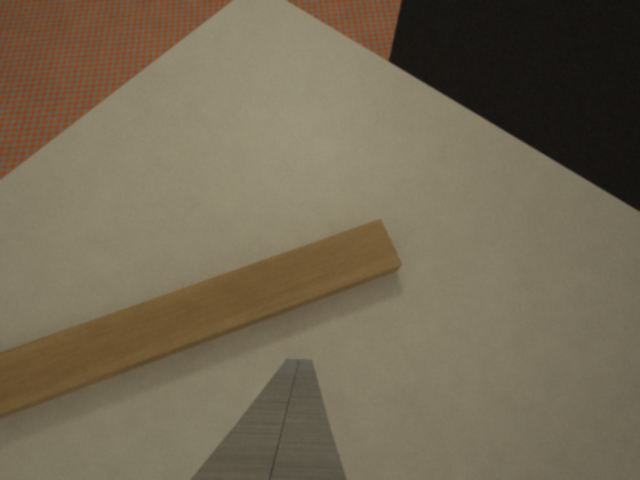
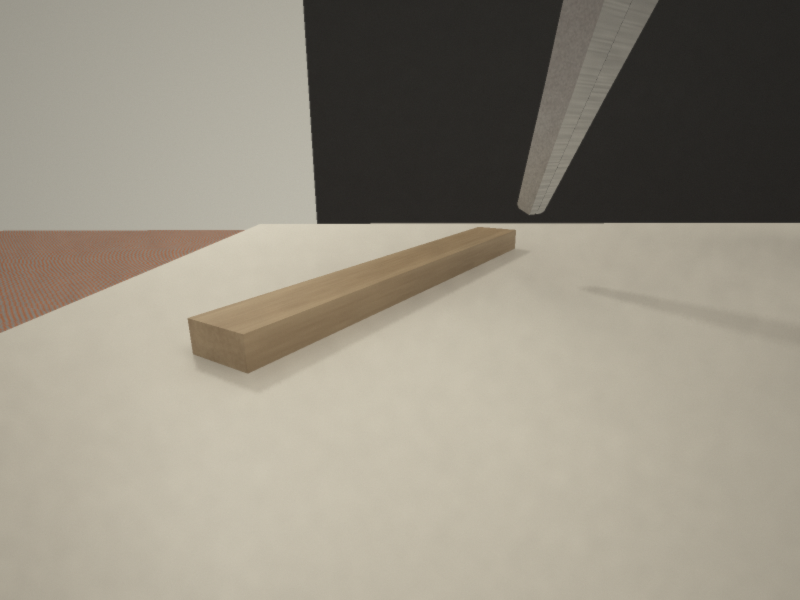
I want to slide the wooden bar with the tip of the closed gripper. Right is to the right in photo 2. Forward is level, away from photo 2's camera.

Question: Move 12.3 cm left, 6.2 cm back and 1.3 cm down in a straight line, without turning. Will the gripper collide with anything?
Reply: No.
